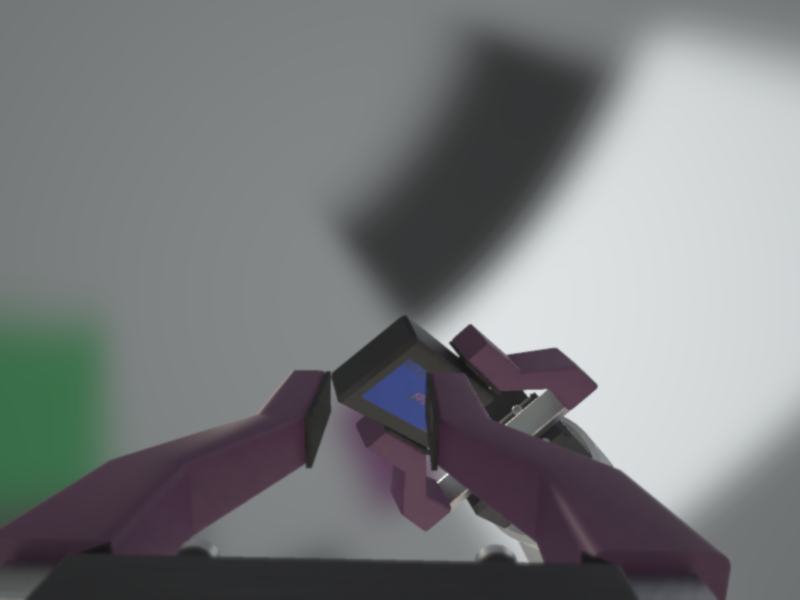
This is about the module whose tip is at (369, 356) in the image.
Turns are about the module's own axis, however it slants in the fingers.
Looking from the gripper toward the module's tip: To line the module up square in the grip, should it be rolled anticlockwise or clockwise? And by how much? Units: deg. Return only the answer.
Clockwise, 7°
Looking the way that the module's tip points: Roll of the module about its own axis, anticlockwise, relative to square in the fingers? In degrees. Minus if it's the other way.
+7
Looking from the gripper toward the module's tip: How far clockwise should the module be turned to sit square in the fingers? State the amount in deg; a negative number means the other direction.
+7
